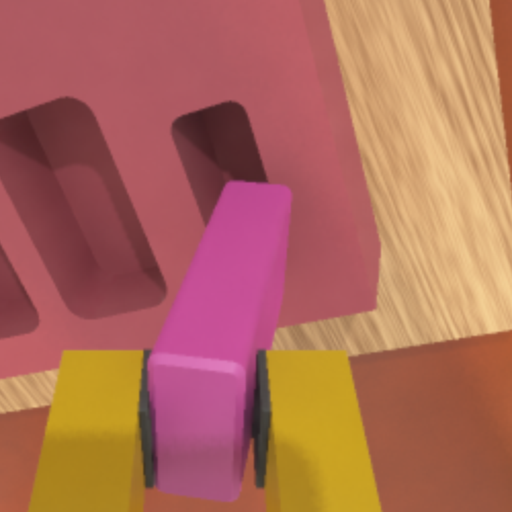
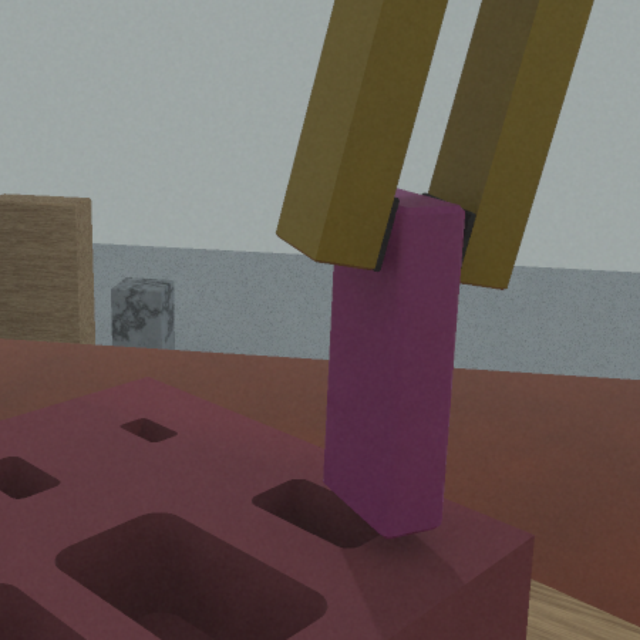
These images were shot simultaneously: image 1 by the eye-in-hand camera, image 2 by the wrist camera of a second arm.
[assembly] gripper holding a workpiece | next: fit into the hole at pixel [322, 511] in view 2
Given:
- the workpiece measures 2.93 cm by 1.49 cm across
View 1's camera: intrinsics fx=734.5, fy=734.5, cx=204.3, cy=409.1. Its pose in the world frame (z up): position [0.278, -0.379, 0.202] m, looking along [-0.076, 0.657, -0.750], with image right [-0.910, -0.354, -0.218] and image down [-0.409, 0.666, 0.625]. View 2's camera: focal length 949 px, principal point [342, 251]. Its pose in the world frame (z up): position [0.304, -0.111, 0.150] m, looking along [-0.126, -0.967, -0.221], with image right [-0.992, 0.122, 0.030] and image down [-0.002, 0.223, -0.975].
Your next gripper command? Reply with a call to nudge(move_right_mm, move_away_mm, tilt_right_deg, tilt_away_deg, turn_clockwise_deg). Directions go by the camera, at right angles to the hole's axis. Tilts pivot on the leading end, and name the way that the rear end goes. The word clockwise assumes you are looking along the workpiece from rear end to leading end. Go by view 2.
nudge(-12.8, 6.7, -1, -1, -21)
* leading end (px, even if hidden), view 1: [255, 243]
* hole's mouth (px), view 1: [227, 179]
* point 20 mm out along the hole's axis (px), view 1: [208, 217]
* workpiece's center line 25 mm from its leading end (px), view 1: [237, 298]
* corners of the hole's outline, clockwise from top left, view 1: [165, 120], [242, 96], [284, 234], [214, 251]
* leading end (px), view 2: [379, 506]
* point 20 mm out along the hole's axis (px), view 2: [324, 428]
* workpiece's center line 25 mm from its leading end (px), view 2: [386, 397]
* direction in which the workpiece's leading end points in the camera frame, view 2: [-0.05, 0.98, 0.20]
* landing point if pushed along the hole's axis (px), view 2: [378, 528]
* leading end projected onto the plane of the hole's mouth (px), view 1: [258, 232]

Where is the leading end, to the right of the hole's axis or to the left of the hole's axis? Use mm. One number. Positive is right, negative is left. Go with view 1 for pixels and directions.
11.4

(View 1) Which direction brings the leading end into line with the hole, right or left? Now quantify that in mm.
11.4 mm left
